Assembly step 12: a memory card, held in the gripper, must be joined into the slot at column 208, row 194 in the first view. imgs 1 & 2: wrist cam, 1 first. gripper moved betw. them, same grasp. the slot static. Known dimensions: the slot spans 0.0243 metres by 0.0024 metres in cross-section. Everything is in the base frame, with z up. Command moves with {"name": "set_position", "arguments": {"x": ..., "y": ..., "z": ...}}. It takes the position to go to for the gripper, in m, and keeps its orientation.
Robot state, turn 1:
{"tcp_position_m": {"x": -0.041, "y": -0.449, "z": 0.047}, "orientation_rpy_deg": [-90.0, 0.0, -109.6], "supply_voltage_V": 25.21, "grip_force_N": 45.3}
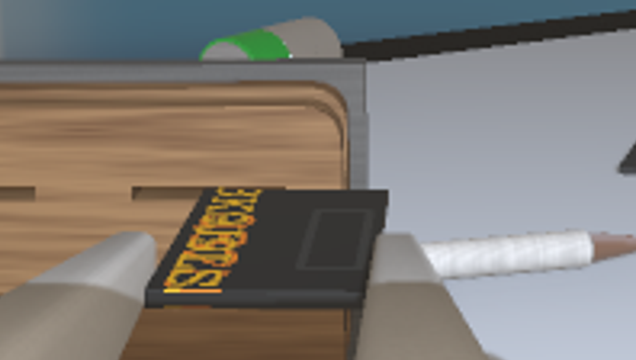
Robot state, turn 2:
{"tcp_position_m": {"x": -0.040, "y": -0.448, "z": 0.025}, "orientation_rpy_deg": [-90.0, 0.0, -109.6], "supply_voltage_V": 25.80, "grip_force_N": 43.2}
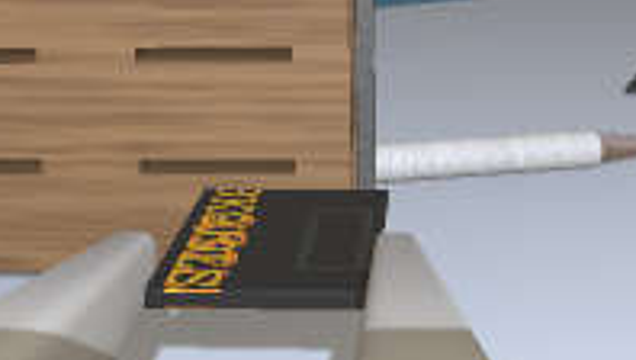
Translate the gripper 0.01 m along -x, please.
{"name": "set_position", "arguments": {"x": -0.050, "y": -0.448, "z": 0.025}}
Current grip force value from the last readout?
43.2 N
